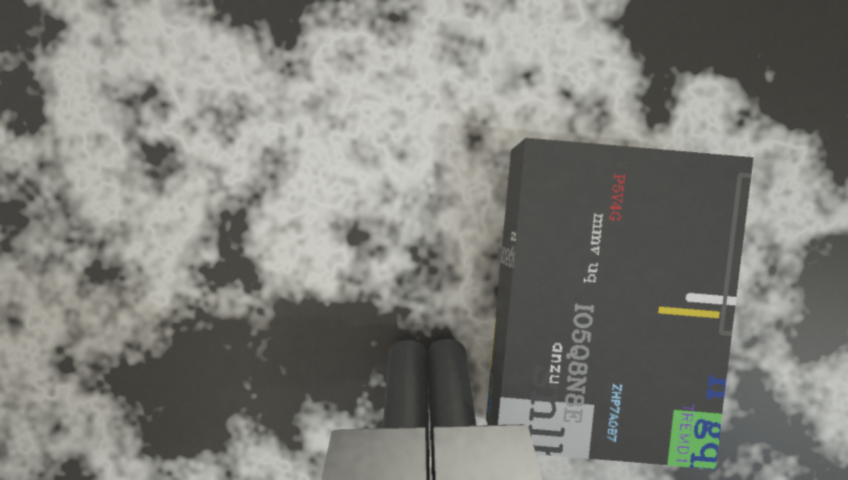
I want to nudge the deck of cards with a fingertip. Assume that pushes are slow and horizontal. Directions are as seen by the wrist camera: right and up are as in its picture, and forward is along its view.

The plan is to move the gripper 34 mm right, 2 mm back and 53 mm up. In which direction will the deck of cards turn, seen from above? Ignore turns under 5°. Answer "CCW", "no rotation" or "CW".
CW

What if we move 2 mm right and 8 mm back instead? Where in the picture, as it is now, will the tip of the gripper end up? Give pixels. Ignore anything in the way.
[434, 359]
